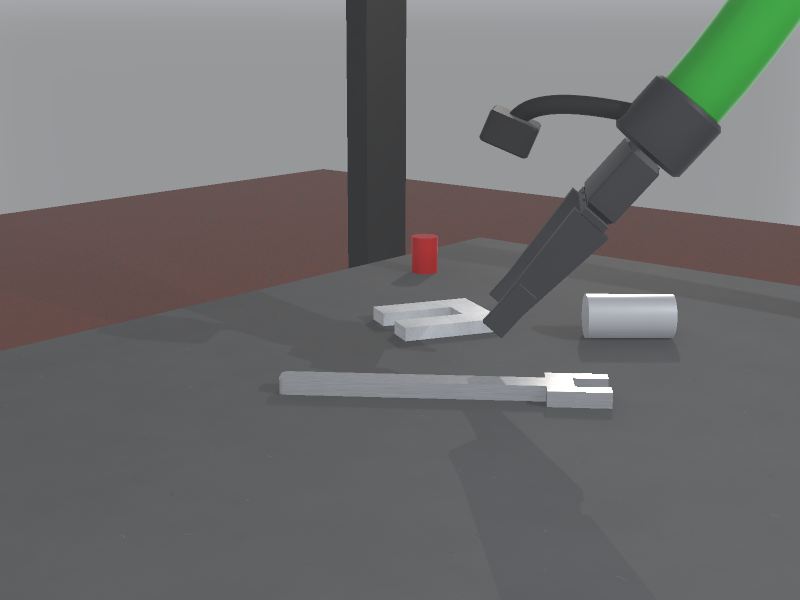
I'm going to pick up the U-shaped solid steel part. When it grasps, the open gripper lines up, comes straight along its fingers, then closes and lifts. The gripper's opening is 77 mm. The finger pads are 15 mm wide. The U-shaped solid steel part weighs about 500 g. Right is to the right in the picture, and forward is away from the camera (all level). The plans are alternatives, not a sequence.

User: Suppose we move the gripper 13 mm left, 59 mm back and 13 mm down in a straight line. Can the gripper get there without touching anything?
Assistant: Yes

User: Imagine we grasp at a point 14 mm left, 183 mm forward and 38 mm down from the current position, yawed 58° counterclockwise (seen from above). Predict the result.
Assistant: It slips out of the fingers as they lift.
